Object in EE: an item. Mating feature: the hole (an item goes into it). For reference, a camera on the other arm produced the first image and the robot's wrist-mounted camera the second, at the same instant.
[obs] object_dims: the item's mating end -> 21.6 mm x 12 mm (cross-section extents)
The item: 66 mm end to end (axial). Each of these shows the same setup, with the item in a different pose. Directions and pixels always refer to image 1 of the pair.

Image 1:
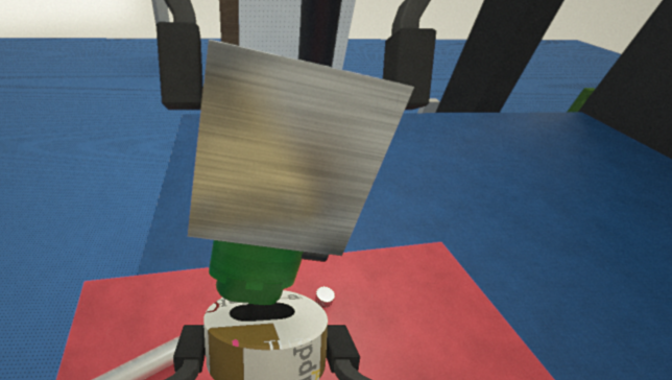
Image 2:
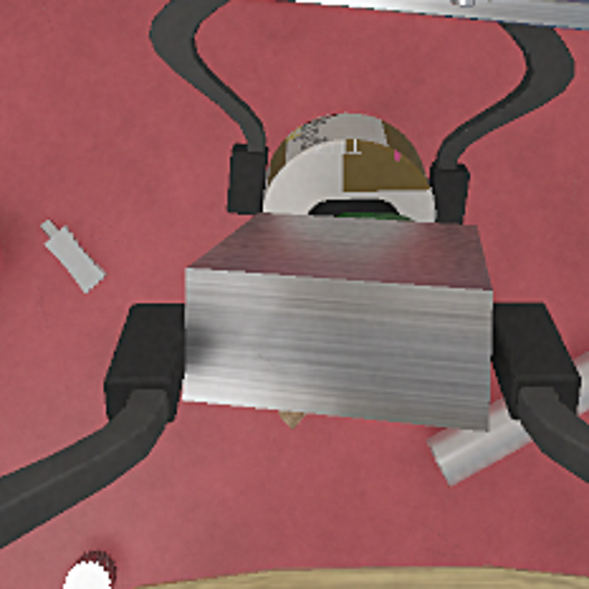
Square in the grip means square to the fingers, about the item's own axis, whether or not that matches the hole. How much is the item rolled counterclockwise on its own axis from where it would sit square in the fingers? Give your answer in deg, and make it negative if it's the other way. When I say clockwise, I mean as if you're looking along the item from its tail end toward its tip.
-2
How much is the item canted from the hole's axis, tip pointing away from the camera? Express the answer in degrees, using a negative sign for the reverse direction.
18
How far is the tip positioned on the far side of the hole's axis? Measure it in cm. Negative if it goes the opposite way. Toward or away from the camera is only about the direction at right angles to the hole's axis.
-0.1
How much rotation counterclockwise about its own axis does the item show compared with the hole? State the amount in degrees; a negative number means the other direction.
-1
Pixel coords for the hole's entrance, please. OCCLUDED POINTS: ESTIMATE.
(262, 311)

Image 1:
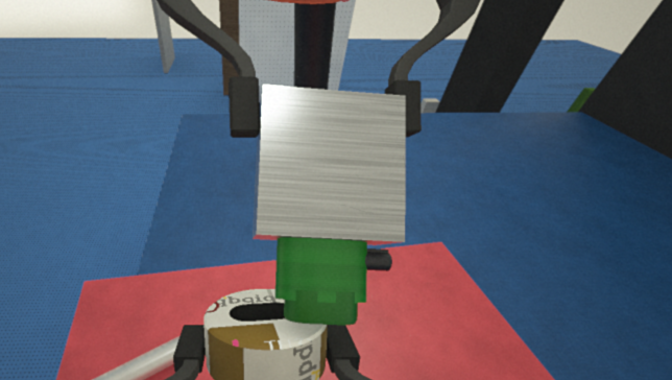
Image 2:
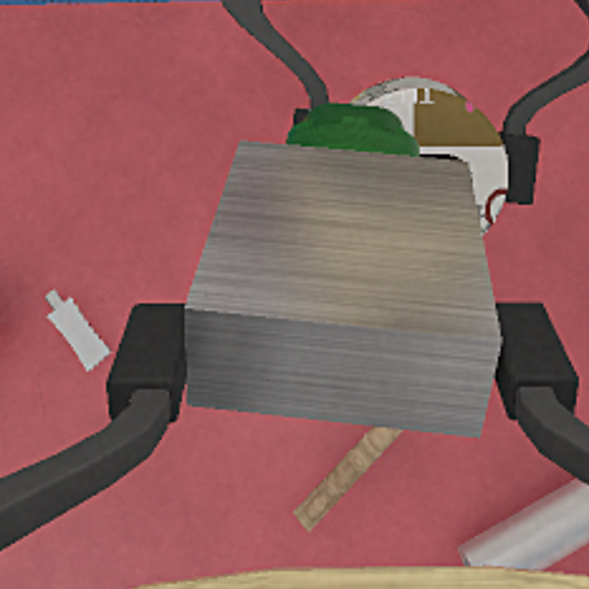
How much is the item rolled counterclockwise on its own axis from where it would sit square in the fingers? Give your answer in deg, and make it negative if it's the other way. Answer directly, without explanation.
-3
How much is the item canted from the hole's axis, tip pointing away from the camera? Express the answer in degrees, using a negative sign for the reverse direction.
-18
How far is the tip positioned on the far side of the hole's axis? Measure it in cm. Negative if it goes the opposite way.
-0.9
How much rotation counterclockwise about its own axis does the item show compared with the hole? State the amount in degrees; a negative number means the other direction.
-4
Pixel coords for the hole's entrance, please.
(262, 311)

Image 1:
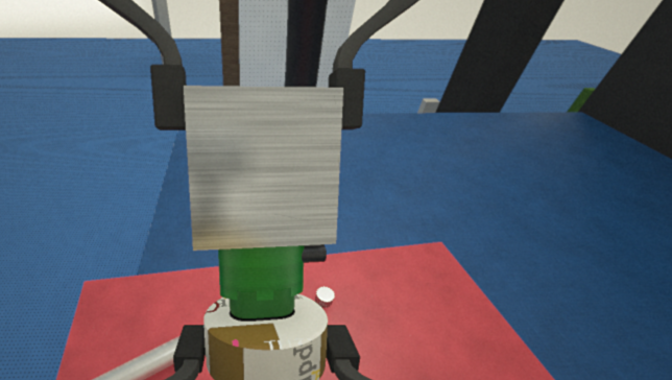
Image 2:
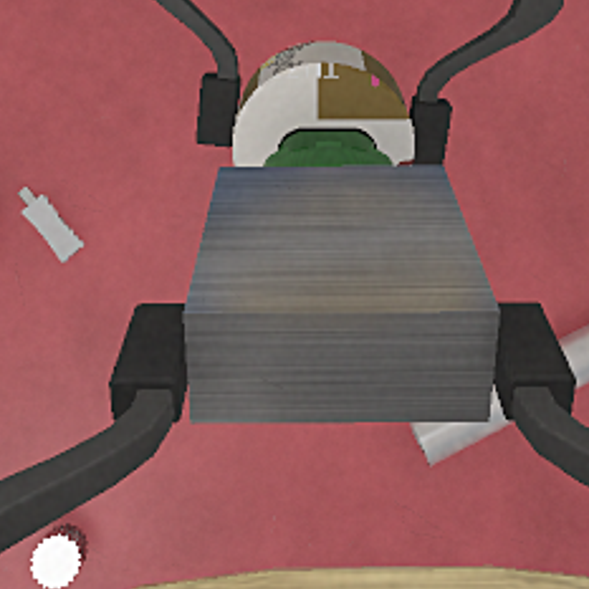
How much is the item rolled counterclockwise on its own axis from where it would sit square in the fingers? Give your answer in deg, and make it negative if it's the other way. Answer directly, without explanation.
0
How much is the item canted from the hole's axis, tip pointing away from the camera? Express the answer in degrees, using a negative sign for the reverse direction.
0
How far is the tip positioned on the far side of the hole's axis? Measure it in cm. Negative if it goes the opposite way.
0.0
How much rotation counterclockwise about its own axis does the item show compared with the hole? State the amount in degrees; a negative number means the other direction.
0
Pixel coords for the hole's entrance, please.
(262, 311)

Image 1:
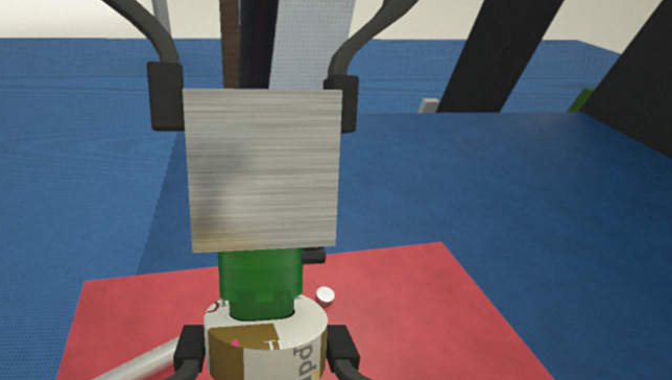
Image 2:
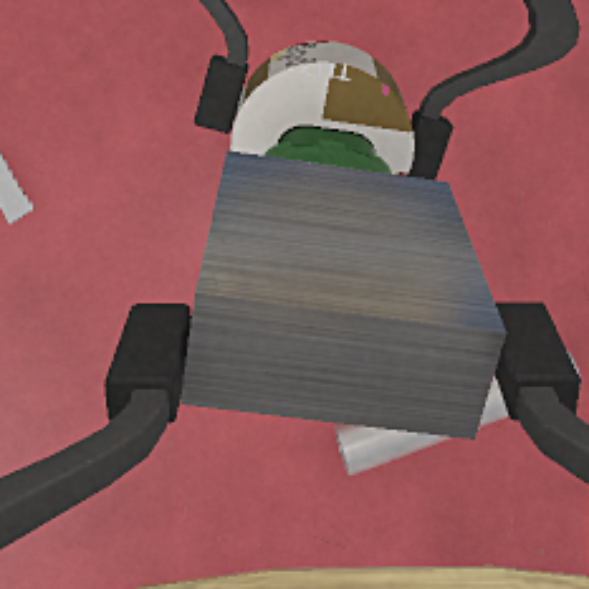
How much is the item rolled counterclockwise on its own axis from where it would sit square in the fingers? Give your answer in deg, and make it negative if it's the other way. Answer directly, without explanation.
-9
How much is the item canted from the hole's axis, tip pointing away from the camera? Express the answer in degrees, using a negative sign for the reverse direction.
0
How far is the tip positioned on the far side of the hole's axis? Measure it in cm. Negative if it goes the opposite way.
0.0
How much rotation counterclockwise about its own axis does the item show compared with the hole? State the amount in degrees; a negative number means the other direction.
0
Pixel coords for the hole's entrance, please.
(262, 311)

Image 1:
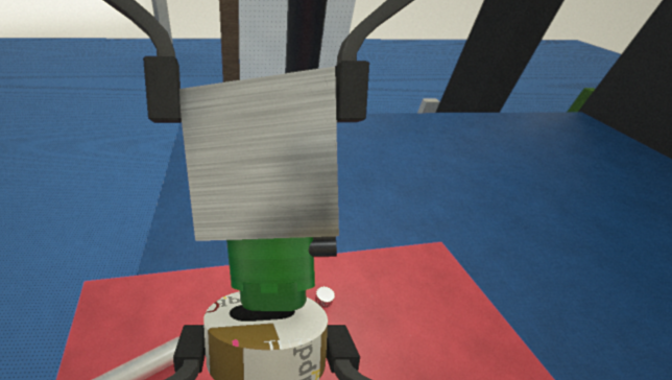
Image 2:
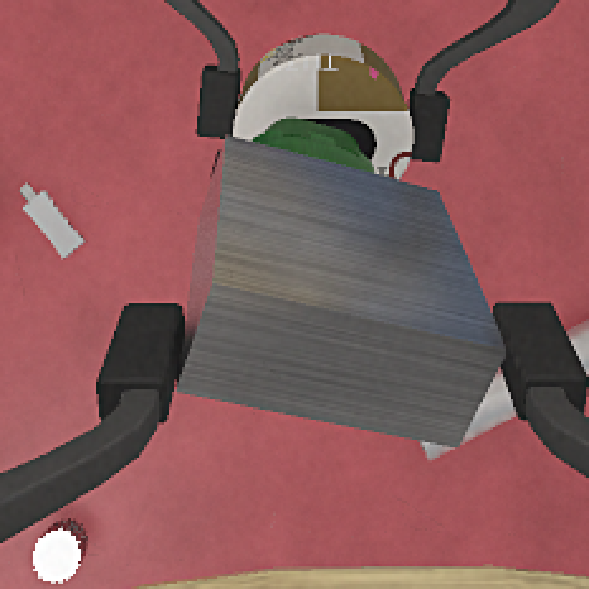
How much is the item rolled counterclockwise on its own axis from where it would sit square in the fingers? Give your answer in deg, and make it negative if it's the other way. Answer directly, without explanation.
-18
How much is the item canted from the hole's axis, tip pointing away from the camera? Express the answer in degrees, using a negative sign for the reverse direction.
-1
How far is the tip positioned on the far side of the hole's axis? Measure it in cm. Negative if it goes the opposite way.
0.0
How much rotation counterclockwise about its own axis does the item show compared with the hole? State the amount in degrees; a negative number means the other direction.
-18
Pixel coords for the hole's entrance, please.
(262, 311)
